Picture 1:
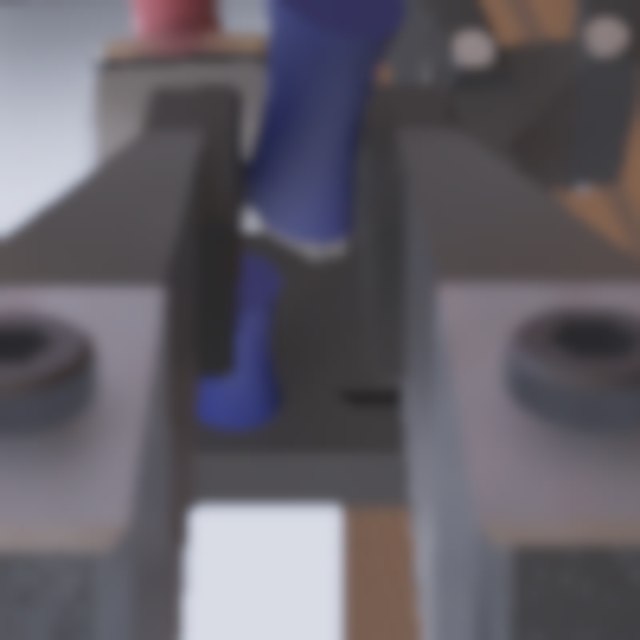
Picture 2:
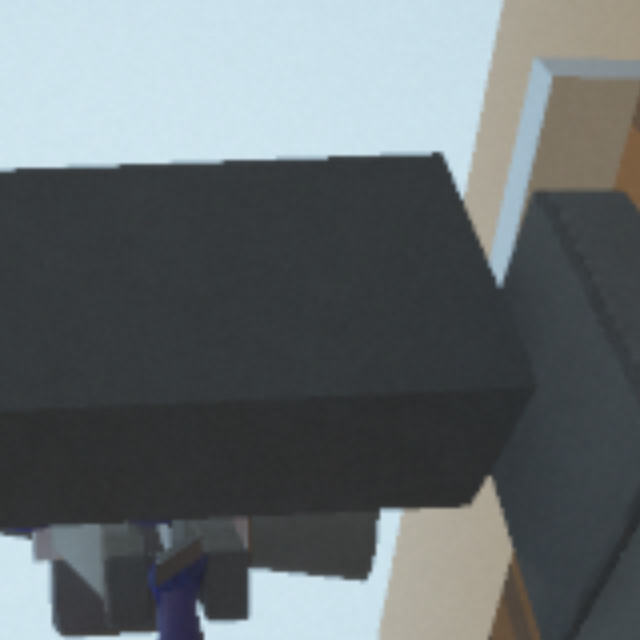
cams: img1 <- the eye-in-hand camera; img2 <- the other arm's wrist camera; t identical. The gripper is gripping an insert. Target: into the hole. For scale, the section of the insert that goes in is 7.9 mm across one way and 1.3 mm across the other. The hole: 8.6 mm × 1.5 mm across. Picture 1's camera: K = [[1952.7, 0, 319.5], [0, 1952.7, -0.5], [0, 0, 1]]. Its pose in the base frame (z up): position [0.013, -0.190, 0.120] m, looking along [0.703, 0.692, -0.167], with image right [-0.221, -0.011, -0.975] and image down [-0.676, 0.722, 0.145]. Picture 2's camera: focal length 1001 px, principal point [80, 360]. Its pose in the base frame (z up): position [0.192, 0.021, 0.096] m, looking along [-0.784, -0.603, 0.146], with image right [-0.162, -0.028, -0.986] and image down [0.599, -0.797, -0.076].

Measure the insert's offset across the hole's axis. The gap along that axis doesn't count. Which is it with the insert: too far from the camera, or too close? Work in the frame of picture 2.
Too far from the camera, 4.1 mm.

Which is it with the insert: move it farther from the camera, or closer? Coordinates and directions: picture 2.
Move it closer to the camera, 4.1 mm.

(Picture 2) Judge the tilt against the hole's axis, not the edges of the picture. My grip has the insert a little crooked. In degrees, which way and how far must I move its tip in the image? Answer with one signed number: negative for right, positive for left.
-5°

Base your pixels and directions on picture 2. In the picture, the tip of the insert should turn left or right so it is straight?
right

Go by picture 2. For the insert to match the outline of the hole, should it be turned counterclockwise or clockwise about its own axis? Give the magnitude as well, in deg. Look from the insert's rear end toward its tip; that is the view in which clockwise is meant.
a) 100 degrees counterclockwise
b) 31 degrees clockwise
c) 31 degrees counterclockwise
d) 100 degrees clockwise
c

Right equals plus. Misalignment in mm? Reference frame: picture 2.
-9.8 mm

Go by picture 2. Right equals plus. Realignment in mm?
9.8 mm
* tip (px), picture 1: [290, 236]
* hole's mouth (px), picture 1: [377, 398]
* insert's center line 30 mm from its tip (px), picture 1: [329, 18]
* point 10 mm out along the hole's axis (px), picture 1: [381, 359]
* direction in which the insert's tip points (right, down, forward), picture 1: [-0.09, 0.53, 0.85]
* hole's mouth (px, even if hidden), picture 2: [313, 338]
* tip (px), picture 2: [176, 547]
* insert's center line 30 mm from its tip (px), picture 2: [179, 637]
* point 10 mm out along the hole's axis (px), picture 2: [295, 404]
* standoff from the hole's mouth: 51.7 mm
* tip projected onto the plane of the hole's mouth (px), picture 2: [214, 285]
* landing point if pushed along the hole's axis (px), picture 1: [294, 468]
